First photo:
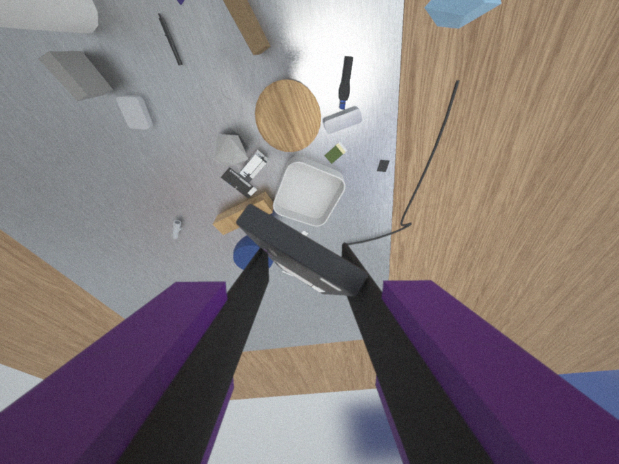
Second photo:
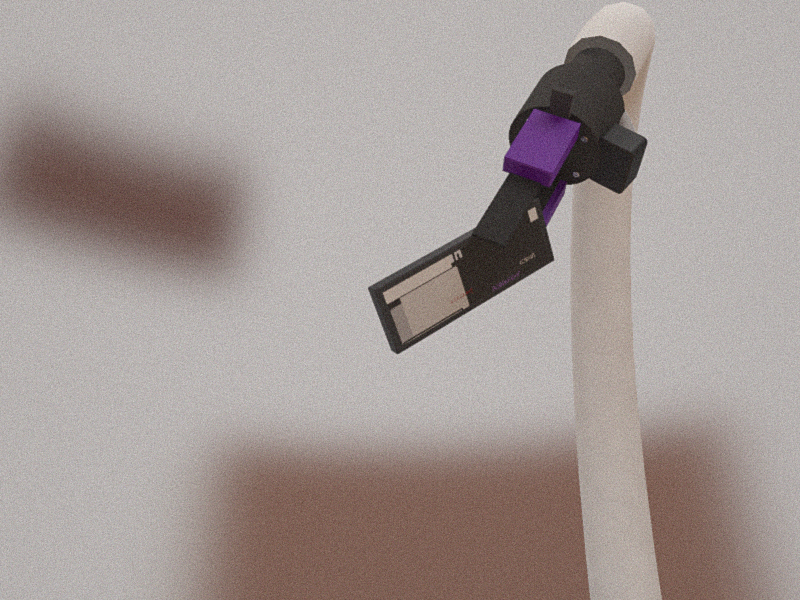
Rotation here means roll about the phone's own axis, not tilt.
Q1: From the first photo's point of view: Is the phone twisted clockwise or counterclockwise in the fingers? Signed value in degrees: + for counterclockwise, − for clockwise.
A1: -31.6
